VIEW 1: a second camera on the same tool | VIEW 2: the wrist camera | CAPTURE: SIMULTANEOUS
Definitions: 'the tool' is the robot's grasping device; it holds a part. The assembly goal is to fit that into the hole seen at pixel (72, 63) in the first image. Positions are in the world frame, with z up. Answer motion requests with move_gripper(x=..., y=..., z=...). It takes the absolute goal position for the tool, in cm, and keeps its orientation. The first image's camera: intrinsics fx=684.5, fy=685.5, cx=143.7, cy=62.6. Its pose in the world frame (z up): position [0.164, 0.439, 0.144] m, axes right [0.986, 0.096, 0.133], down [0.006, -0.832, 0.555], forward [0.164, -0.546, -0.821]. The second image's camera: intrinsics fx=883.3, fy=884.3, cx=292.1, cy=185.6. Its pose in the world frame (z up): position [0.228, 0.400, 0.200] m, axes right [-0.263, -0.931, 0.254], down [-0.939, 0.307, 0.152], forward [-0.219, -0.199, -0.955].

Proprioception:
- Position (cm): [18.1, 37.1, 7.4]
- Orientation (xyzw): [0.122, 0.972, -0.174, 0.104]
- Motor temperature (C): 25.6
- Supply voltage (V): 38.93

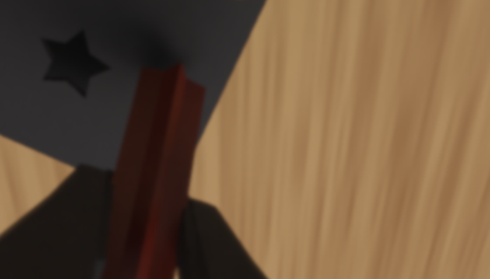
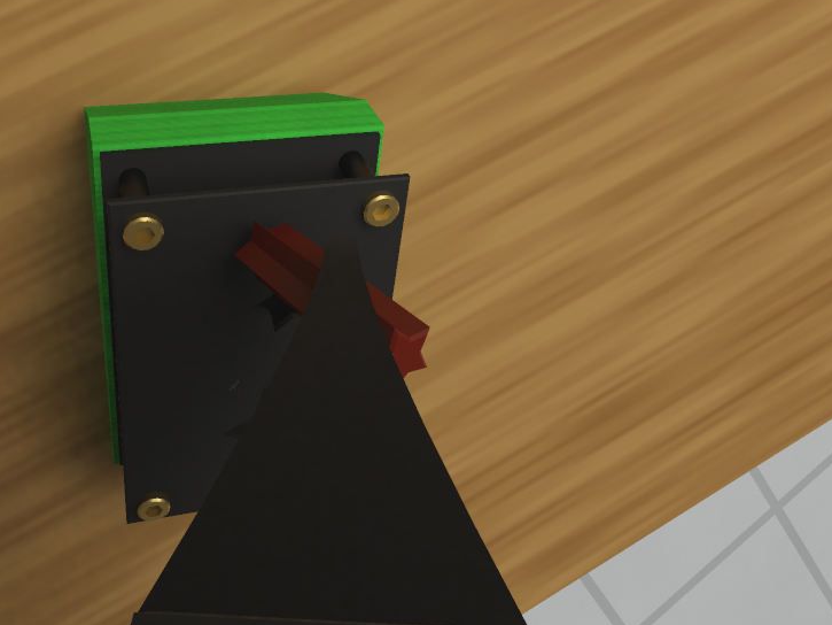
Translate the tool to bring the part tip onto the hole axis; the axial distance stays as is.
move_gripper(x=16.4, y=36.8, z=6.8)

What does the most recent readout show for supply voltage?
38.93 V
